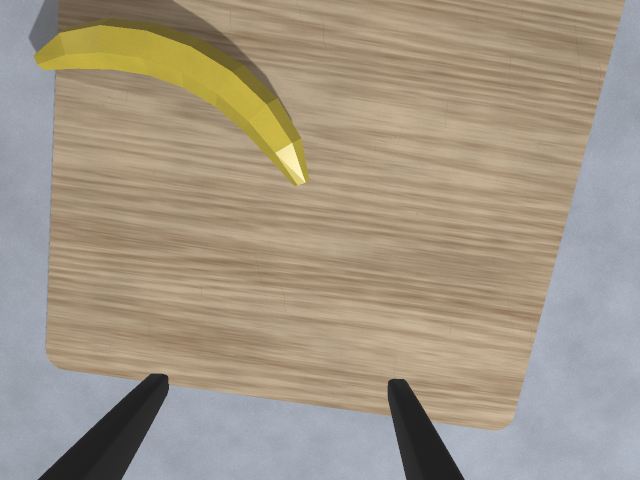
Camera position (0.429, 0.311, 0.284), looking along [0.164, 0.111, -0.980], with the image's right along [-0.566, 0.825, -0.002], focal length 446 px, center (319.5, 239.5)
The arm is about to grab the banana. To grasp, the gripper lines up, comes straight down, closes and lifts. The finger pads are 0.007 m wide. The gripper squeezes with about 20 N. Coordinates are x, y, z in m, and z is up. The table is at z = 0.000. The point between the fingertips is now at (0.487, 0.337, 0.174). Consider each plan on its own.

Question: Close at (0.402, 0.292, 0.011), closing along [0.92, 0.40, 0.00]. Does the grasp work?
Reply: No.

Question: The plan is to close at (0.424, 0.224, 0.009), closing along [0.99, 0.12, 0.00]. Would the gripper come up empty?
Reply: No
